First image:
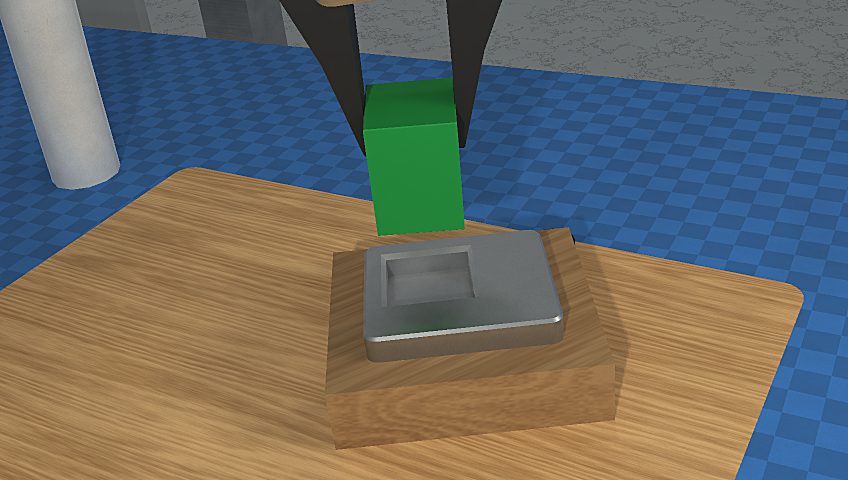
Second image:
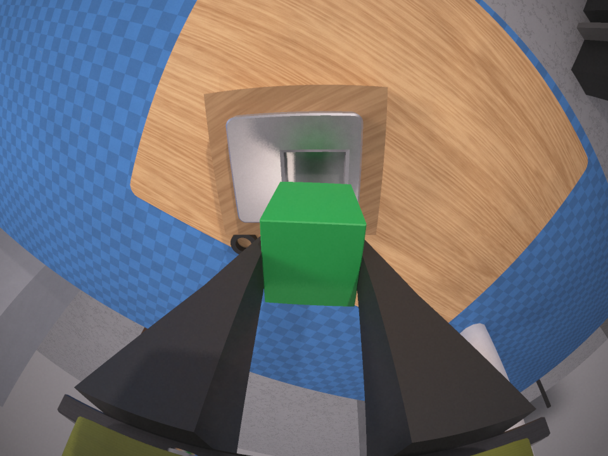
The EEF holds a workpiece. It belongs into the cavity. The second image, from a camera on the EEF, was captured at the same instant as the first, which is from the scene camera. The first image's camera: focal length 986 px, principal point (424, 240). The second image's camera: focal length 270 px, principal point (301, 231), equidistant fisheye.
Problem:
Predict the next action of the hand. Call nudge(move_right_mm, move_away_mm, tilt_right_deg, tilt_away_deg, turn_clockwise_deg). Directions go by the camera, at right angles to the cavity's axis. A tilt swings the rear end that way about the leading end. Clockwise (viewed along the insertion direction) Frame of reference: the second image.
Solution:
nudge(-0.2, -7.5, 1, 6, -2)

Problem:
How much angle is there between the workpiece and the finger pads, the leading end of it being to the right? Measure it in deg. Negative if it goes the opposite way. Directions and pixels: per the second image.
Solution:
+1
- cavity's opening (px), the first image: (428, 274)
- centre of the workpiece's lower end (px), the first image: (420, 207)
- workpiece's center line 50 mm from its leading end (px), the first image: (409, 103)
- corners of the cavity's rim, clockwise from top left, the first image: (385, 256), (467, 247), (474, 294), (386, 304)
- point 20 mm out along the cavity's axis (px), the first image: (423, 235)
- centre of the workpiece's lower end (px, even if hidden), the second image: (314, 215)
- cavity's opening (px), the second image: (315, 181)
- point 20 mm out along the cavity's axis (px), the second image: (314, 195)
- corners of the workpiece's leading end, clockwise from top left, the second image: (281, 182), (349, 184), (344, 245), (282, 243)
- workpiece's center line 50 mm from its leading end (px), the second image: (311, 267)
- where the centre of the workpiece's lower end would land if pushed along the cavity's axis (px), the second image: (315, 193)
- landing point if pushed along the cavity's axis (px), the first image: (427, 265)

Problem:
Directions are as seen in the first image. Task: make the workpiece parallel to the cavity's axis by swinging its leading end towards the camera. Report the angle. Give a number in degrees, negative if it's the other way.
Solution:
+6
